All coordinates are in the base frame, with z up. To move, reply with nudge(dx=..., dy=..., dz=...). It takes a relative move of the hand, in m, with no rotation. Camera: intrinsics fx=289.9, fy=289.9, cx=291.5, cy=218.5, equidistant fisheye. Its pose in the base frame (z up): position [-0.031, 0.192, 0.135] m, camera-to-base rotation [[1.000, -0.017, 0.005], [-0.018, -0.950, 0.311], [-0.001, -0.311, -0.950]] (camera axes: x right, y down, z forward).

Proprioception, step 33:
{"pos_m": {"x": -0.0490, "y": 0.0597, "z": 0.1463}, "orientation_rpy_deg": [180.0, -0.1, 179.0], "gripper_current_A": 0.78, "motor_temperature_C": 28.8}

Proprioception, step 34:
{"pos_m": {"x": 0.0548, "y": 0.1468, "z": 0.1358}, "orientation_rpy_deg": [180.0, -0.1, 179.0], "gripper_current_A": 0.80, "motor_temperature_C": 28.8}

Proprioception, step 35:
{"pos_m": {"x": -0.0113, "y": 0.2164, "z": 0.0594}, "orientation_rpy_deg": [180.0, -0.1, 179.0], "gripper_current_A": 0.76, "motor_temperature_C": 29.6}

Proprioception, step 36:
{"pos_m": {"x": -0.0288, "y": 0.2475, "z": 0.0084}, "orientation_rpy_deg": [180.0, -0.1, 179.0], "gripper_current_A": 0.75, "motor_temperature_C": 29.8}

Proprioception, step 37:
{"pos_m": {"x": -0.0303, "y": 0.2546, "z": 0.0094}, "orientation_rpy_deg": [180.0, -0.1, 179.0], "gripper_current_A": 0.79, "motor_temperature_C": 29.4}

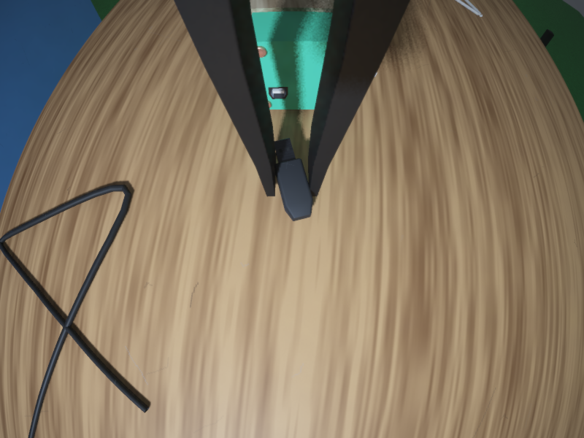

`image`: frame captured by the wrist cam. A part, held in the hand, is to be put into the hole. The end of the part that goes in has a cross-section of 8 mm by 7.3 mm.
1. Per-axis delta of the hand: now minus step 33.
{"x": 0.0187, "y": 0.1949, "z": -0.1369}
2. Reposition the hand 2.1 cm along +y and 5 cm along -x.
nudge(dx=-0.0500, dy=0.0210, dz=0.0000)
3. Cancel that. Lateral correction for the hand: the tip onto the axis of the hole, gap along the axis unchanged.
nudge(dx=-0.0023, dy=0.0000, dz=0.0003)
